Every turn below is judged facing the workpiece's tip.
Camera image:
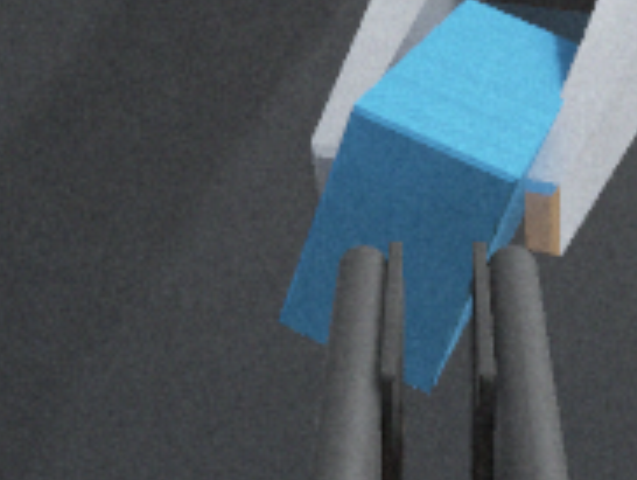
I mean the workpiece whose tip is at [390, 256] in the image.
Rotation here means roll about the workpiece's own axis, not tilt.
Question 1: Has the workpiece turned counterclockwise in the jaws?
no
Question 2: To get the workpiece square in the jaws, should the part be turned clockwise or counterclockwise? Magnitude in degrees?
counterclockwise, 17.4 degrees
